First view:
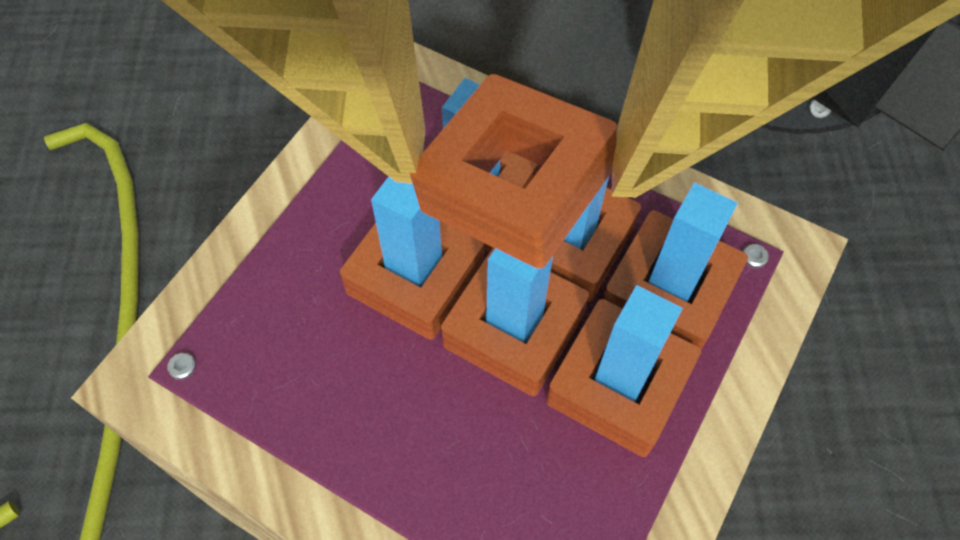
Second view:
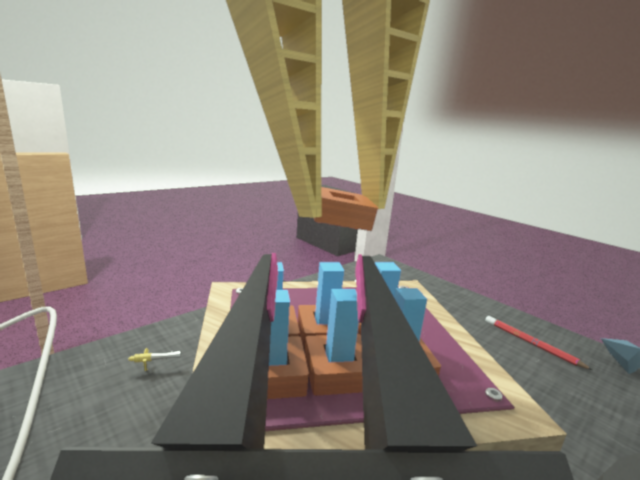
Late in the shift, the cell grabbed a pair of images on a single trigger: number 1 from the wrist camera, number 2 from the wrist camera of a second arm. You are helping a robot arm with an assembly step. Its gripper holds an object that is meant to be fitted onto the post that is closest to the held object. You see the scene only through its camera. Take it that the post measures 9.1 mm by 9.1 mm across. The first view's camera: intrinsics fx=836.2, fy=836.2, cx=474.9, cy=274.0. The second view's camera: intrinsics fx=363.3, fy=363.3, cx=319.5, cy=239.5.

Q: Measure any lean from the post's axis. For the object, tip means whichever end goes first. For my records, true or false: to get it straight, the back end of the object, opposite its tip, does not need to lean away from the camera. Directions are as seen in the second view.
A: True

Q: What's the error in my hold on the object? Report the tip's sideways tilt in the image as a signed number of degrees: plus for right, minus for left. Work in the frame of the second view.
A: -7.5°

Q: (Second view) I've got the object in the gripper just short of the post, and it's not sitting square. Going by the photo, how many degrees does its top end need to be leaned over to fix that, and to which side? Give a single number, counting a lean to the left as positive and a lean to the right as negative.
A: 7.5°

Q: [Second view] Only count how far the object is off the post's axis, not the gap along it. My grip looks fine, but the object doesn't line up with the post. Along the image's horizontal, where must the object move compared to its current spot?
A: To the left of it.

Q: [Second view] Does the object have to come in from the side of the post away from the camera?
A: Yes

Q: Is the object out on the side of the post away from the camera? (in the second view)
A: Yes
